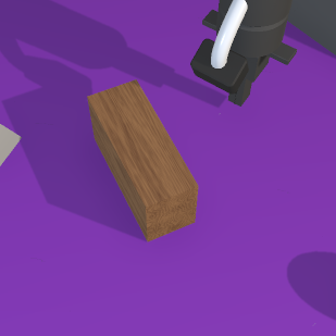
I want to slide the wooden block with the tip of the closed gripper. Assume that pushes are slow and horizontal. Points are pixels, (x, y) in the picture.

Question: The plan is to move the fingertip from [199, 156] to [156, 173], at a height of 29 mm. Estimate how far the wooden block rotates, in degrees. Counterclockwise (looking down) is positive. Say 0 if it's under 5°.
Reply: -24

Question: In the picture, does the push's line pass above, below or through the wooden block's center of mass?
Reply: Below it

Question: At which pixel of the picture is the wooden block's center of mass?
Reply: [142, 160]
